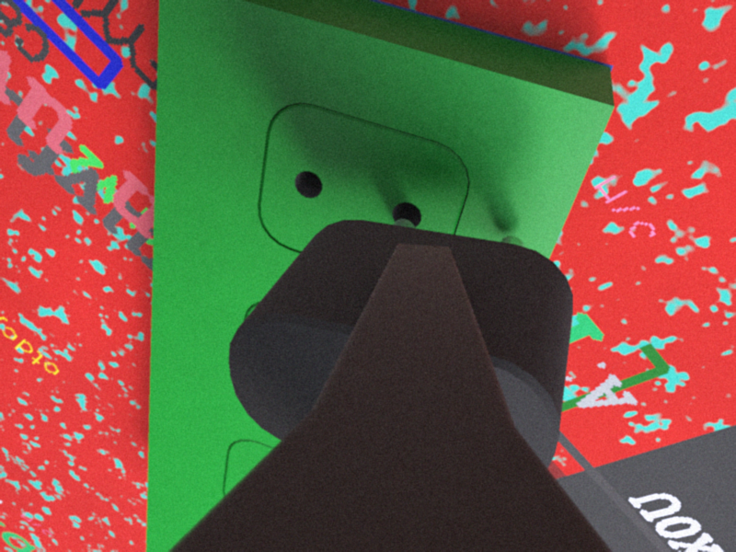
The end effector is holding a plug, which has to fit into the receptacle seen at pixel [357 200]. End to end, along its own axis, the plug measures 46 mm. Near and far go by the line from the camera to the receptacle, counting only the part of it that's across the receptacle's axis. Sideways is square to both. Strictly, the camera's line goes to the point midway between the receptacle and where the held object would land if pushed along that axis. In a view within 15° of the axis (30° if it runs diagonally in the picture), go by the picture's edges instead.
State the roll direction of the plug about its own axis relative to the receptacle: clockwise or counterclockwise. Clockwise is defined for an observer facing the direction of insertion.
Counterclockwise
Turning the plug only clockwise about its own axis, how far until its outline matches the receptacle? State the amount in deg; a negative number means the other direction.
11
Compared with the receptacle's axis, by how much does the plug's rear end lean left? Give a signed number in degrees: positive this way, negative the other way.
2
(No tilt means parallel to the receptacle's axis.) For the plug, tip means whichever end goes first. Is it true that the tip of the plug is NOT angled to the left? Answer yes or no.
yes
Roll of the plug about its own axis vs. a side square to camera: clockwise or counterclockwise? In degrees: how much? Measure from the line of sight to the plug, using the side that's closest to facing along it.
Counterclockwise, 16°
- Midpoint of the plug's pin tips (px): (457, 237)
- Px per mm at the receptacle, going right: 5.5
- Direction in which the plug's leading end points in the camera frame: [0.31, -0.50, 0.81]
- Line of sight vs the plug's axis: 29°
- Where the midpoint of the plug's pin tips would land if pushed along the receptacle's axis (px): (459, 230)
